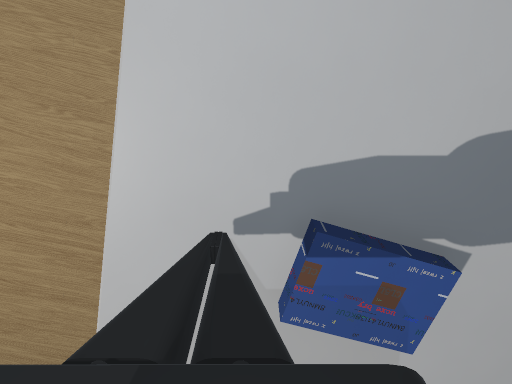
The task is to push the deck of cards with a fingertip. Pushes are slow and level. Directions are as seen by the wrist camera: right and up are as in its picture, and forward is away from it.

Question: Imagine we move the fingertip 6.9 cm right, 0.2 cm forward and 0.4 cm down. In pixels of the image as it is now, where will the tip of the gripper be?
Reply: (341, 247)

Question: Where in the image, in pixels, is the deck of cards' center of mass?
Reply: (363, 288)

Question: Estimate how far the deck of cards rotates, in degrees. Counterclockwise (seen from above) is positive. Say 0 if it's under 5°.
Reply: -16
